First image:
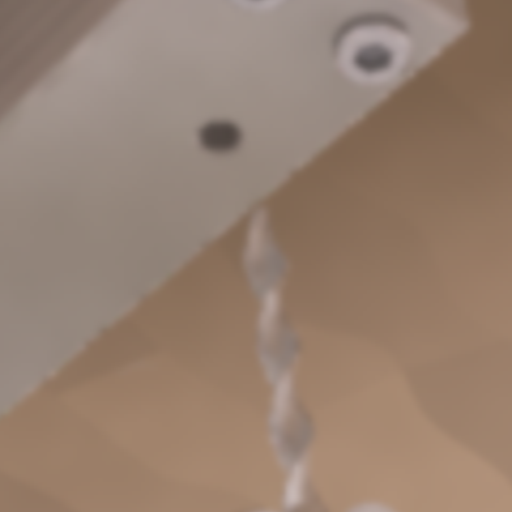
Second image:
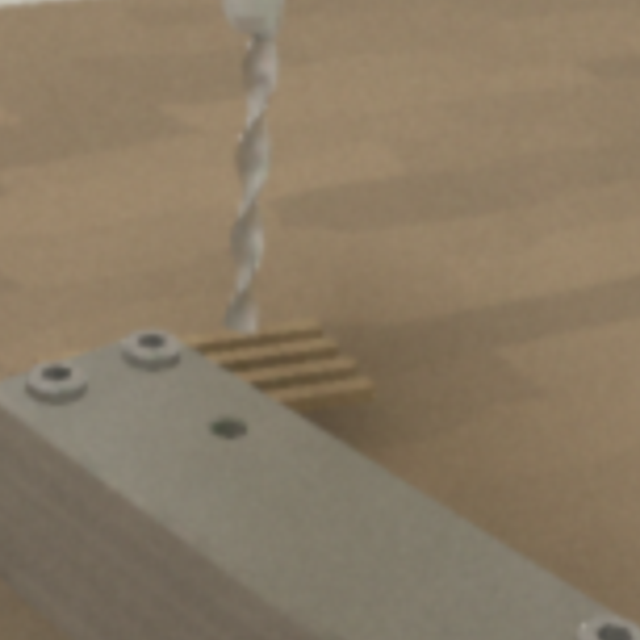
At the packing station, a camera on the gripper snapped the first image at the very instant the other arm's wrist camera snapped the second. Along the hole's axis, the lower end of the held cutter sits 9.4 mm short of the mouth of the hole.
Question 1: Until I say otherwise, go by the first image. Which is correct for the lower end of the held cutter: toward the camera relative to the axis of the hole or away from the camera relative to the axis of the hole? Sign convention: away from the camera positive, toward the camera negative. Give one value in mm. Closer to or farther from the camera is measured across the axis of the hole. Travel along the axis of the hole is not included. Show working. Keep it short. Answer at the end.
The first image: leading end at [260, 220], hole at [219, 139]
The second image: leading end at [240, 328], hole at [228, 427]
Let g be the gap along the axis, d the offset away from the first image's camera, and s the offset to the right in the first image
s ≈ 2.8 mm
In the first image it looks 6.7 mm out along the axis: 0.69 g + 0.72 d - 0.01 s = 6.7
In the second image it looks 0.5 mm across the axis (right is positive): 1.0 d + 0.07 s = 0.5
Solving: g = 9.4 mm, d = 0.3 mm
=> +0.3
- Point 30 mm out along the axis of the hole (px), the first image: [235, 423]
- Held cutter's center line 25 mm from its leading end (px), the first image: [298, 469]
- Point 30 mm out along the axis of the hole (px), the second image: [248, 137]
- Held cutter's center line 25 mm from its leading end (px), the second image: [259, 76]
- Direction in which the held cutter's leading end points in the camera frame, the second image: [-0.07, 0.88, 0.48]
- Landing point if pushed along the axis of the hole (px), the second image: [234, 412]
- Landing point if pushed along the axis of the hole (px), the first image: [254, 139]
